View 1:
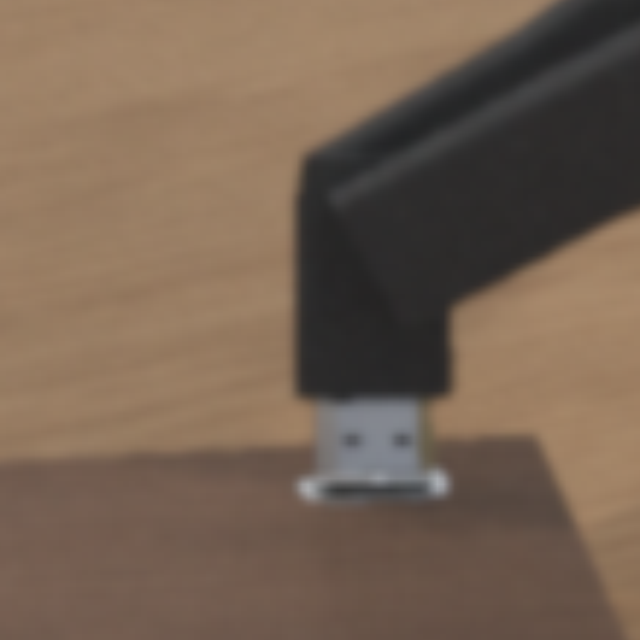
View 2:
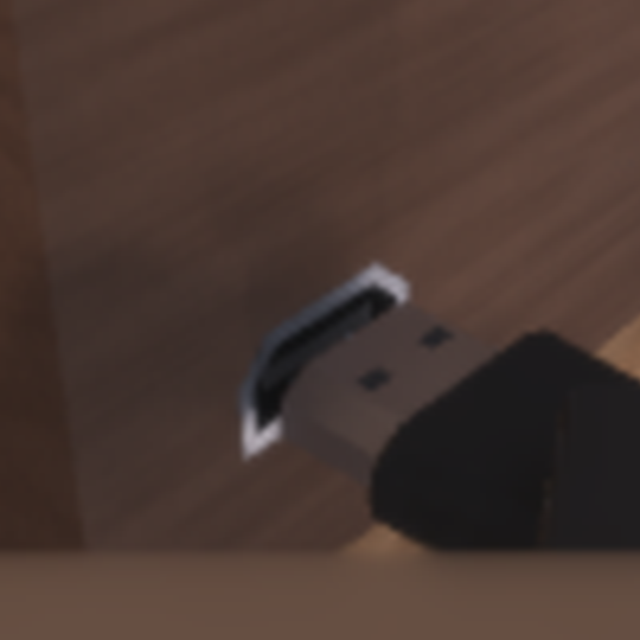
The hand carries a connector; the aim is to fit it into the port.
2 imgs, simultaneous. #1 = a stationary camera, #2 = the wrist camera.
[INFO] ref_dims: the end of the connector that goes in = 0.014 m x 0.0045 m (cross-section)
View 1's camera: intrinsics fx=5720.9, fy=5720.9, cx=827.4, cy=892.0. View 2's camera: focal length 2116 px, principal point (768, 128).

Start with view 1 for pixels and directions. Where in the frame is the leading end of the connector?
(375, 473)
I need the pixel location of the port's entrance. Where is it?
(374, 488)
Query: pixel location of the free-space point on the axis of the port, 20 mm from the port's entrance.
(373, 331)
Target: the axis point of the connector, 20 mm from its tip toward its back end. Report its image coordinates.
(373, 306)
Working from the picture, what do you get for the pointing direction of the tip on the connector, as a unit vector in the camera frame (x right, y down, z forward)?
[-0.01, 0.98, 0.22]
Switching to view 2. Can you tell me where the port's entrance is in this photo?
(327, 348)
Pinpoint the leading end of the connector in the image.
(350, 356)
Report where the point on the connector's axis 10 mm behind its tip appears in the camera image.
(472, 425)
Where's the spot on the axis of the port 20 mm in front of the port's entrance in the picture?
(584, 424)
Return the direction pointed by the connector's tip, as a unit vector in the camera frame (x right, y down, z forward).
[-0.84, -0.40, 0.36]
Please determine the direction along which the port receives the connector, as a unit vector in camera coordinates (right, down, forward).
[-0.88, -0.19, 0.43]
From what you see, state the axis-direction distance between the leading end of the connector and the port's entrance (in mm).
2.0
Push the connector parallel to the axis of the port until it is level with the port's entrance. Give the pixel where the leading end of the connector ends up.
(326, 349)
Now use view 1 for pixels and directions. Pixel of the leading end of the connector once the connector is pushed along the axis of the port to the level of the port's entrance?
(375, 488)
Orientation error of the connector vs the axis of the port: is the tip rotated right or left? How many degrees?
0°
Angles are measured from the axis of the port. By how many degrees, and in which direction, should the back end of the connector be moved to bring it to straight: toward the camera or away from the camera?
13°, toward the camera
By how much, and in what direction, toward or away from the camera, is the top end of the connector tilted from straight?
13° away from the camera
